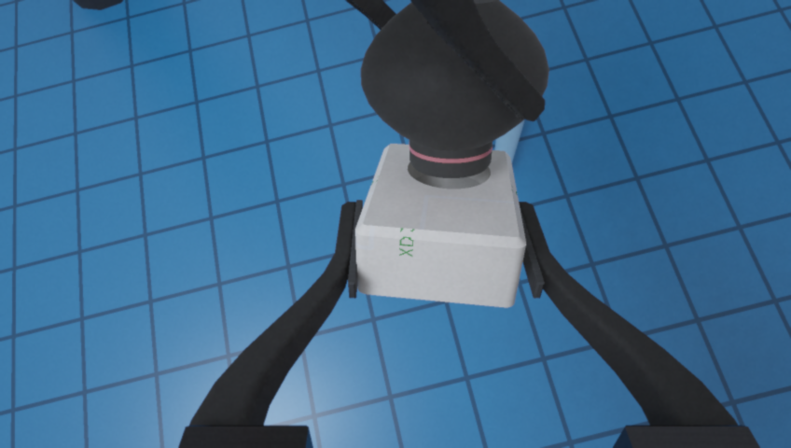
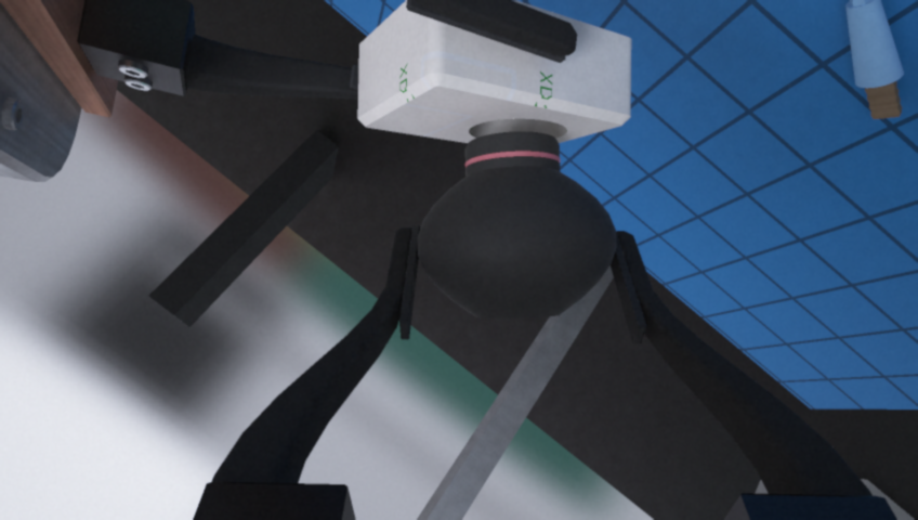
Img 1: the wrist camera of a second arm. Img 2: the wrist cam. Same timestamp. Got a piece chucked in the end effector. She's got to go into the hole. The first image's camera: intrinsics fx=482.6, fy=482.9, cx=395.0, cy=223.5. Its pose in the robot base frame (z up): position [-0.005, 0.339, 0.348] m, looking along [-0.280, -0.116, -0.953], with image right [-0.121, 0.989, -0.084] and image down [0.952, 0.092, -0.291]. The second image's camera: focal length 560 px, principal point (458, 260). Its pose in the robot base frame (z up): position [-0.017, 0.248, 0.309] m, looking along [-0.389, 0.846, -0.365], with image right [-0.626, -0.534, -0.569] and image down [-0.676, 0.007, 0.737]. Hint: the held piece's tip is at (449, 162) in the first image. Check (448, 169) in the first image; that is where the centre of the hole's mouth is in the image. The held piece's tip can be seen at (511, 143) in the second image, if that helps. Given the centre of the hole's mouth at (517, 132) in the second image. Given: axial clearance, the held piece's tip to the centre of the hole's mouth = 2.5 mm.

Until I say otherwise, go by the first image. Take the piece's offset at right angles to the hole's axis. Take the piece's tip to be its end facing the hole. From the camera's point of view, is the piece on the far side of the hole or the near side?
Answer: The near side
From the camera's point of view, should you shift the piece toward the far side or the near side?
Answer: The far side
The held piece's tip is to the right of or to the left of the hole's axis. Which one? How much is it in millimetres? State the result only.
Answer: right, 0.1 mm
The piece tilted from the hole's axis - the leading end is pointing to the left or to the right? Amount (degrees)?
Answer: right, 3°
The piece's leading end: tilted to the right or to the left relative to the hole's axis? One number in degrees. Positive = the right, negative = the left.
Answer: +3
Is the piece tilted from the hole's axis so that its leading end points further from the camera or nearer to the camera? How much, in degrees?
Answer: nearer, 2°
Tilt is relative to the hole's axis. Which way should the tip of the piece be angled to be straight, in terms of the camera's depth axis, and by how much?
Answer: Away from the camera, 2°
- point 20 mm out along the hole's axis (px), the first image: (455, 84)
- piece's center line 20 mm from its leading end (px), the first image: (452, 73)
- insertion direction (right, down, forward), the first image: [-0.02, 0.84, 0.53]
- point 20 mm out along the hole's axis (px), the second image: (515, 231)
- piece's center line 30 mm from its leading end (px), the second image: (516, 294)
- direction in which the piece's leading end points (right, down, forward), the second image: [-0.03, -1.00, 0.05]
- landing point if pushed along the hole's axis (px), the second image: (511, 131)
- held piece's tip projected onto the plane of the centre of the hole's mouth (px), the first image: (449, 171)
